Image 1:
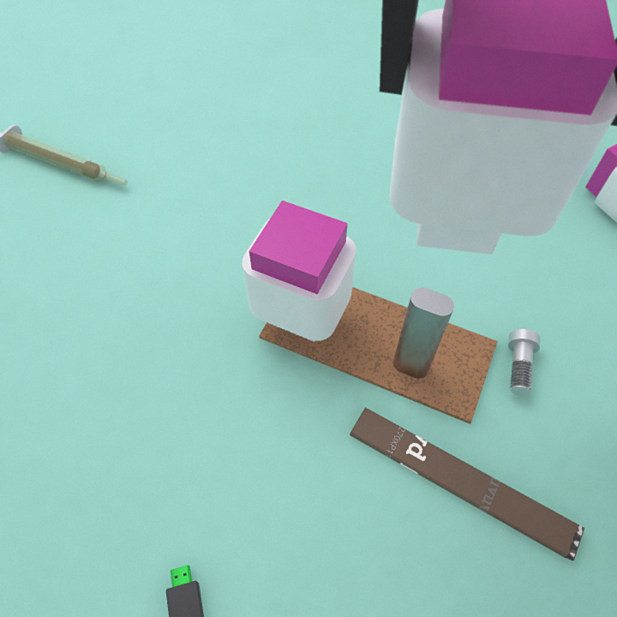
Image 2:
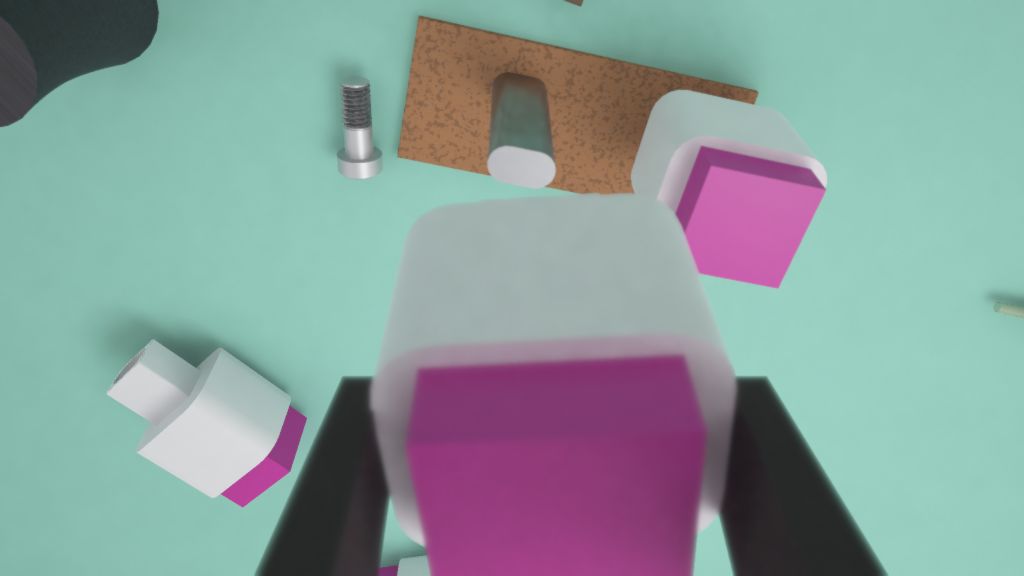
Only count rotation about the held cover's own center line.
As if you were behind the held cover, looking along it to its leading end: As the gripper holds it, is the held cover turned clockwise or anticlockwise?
Anticlockwise
